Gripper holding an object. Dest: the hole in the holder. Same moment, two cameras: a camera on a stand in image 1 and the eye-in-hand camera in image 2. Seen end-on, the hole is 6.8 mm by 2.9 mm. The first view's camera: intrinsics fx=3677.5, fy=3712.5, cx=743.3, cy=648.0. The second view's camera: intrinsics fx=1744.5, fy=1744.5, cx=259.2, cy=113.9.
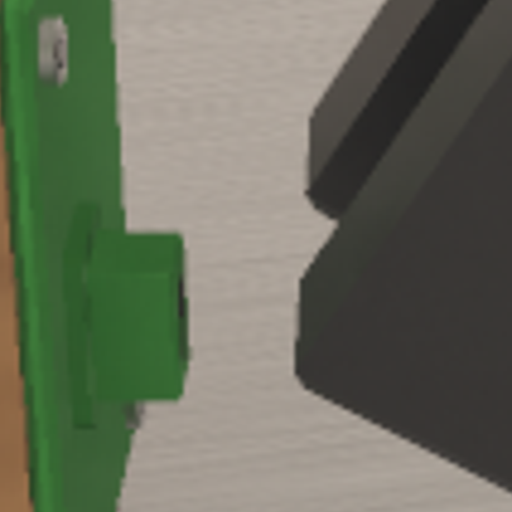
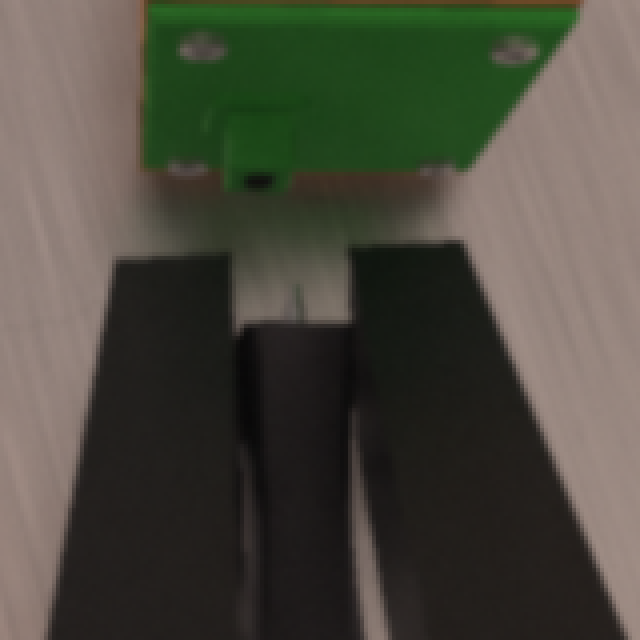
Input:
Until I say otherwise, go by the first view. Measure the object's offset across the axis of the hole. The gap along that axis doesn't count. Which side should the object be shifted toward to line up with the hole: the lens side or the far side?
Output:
the lens side
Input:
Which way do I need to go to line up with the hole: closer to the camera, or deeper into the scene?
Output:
Closer to the camera.
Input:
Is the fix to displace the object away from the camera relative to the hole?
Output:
No
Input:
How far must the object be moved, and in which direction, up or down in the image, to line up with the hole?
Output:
2.7 mm down
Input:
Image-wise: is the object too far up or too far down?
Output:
Too far up
